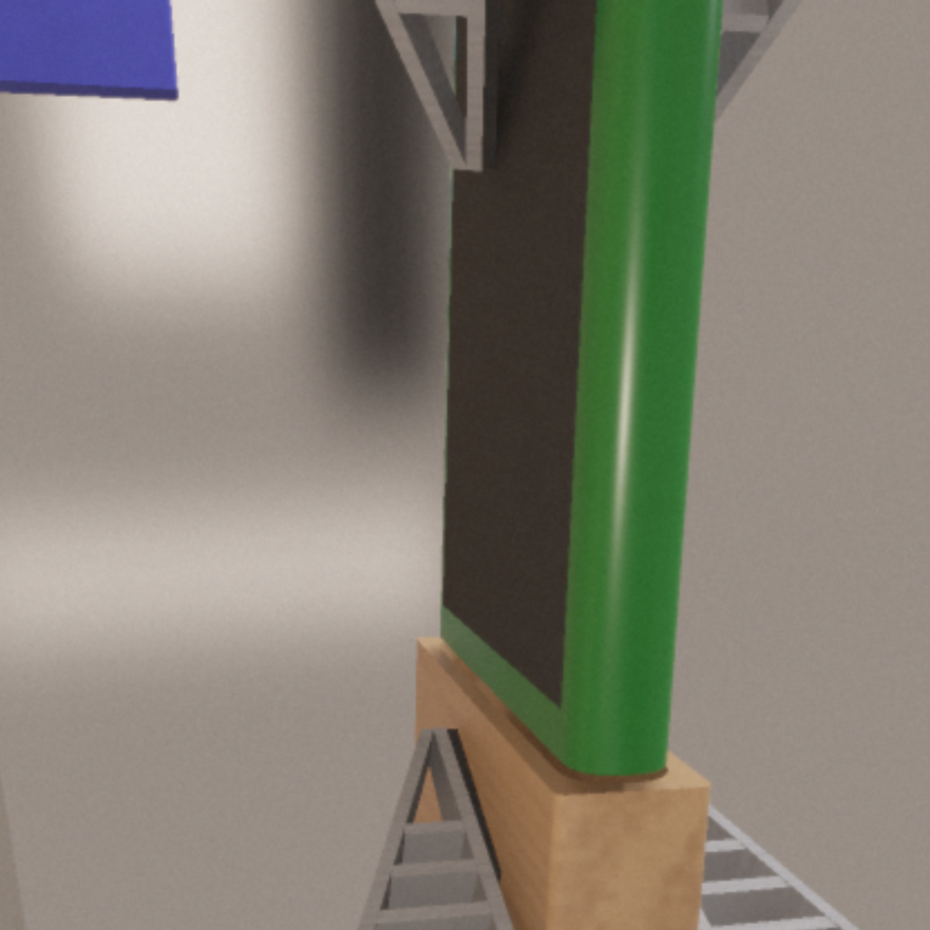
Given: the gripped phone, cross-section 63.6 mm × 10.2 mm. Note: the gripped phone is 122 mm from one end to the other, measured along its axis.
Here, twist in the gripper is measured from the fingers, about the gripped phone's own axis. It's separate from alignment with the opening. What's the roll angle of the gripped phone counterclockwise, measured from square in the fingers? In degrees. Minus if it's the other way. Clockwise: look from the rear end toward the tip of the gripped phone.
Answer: +14
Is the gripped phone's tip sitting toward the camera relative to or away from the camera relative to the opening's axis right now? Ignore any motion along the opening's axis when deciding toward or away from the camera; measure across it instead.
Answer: Toward
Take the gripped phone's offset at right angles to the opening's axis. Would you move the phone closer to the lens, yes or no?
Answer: No
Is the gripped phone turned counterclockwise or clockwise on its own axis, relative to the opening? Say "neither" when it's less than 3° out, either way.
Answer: neither
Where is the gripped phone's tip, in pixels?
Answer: [530, 687]
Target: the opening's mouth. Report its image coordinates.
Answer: [531, 695]
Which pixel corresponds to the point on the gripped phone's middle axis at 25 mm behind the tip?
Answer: [540, 472]
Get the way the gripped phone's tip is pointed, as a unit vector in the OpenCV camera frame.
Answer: [-0.04, 0.97, 0.23]
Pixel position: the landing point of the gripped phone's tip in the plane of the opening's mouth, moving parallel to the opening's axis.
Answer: [530, 705]
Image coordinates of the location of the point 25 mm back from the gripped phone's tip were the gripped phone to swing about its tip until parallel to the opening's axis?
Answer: [540, 472]
